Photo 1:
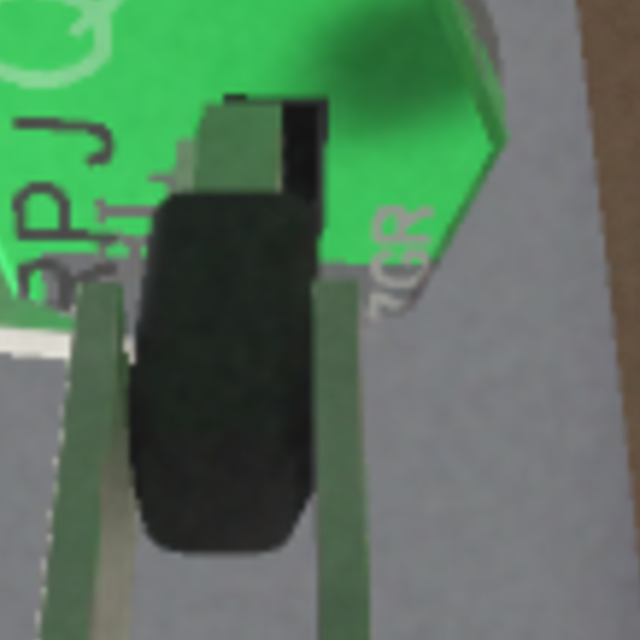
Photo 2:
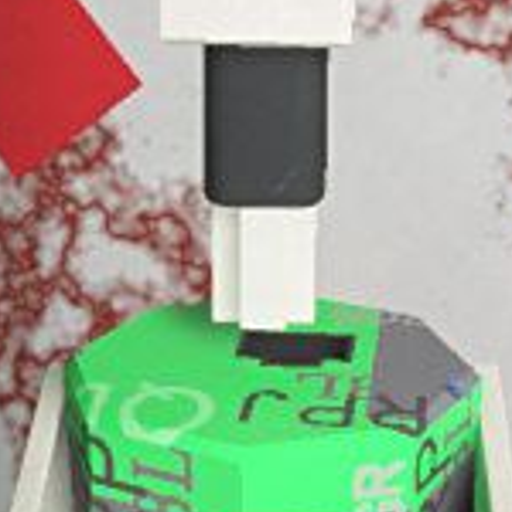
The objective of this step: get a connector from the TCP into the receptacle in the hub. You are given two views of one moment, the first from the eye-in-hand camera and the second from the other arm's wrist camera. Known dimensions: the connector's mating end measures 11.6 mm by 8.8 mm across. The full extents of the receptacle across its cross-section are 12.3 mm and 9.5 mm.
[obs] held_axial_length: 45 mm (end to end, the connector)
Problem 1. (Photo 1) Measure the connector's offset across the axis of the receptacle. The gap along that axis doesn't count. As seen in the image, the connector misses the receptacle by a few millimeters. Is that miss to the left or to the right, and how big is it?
To the left, 2.5 mm

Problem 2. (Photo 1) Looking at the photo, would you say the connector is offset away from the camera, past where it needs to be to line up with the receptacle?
No

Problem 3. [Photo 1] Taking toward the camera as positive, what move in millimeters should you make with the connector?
-3.3 mm
